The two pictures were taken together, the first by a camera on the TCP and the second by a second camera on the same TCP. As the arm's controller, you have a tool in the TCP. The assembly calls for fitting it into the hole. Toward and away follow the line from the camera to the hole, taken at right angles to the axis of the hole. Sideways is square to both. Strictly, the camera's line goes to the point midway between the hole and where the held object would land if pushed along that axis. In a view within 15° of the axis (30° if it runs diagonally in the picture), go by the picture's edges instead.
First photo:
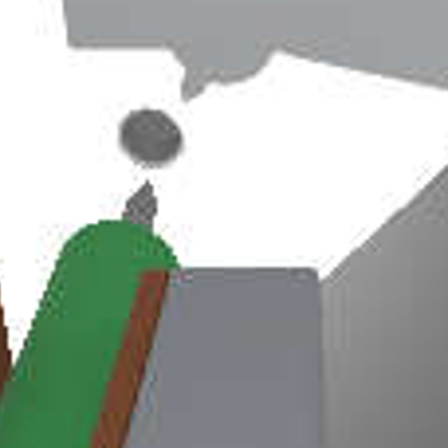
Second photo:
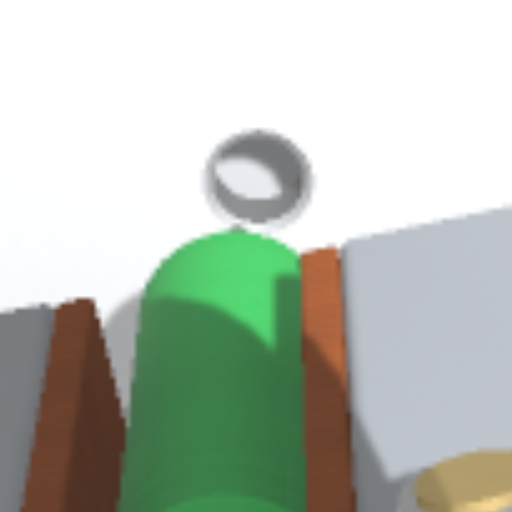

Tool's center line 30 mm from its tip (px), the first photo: (82, 388)
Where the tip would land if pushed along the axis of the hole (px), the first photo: (163, 140)
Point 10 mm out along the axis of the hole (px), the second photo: (257, 238)
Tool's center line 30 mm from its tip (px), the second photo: (231, 431)
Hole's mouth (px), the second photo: (258, 182)
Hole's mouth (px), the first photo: (150, 139)
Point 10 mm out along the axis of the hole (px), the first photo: (132, 193)
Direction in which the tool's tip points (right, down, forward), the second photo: [-0.01, -0.30, 0.95]

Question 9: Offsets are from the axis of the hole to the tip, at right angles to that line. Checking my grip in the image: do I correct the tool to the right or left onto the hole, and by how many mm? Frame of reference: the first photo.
Left, 1 mm

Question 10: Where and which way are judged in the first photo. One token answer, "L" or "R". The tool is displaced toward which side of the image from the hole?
R
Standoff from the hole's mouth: 8 mm
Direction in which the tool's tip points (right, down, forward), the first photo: [0.03, -0.58, 0.81]
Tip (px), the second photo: (237, 228)
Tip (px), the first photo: (149, 182)
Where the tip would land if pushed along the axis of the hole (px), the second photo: (238, 185)

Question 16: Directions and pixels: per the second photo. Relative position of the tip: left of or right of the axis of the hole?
Left
